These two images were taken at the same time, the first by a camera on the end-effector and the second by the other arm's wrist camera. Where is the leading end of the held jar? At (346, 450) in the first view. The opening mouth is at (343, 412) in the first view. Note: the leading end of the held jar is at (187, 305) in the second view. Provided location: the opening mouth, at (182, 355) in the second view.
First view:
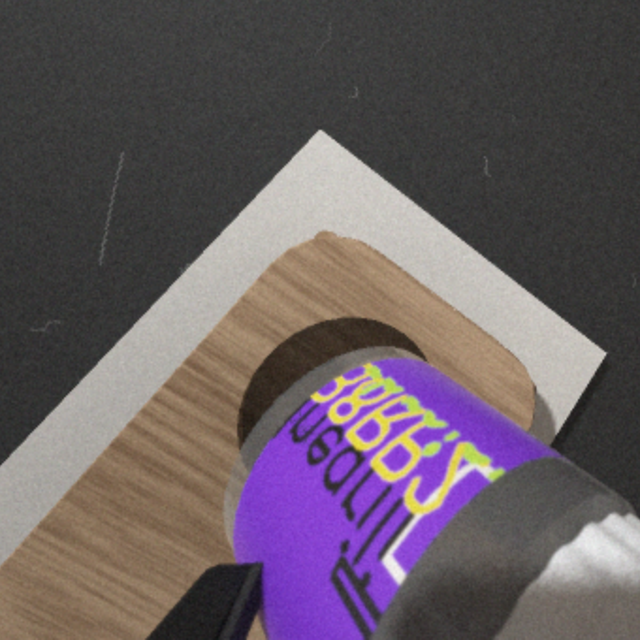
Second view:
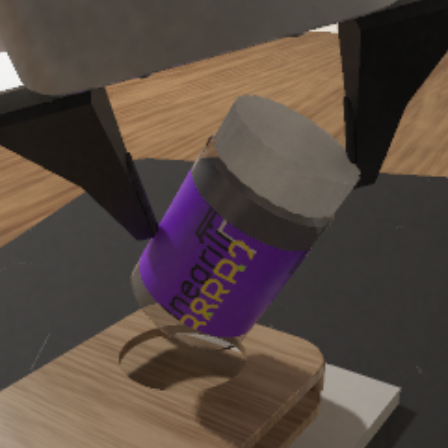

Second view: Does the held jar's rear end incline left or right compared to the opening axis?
Right

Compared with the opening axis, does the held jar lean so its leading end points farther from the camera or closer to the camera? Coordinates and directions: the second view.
Farther

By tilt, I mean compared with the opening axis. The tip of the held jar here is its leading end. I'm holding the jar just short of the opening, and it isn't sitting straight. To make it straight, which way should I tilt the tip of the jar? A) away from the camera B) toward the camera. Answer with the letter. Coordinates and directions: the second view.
B

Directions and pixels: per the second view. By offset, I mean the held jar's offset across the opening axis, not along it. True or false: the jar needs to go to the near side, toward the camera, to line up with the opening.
False

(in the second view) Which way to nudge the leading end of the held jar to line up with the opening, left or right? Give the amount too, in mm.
2.2 mm left

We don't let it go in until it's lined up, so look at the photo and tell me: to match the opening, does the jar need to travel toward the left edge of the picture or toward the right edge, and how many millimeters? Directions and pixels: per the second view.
Toward the left edge, 2.2 mm
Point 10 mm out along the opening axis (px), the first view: (339, 429)
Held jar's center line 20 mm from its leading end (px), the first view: (398, 511)
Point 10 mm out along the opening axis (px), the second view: (181, 329)
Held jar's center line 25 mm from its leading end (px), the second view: (224, 250)
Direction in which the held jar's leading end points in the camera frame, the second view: [-0.46, 0.70, 0.55]
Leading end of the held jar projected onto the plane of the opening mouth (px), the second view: (189, 356)
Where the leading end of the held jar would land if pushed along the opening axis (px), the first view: (352, 414)

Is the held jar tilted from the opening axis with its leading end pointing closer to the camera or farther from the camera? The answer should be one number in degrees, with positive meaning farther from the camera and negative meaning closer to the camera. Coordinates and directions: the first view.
-8
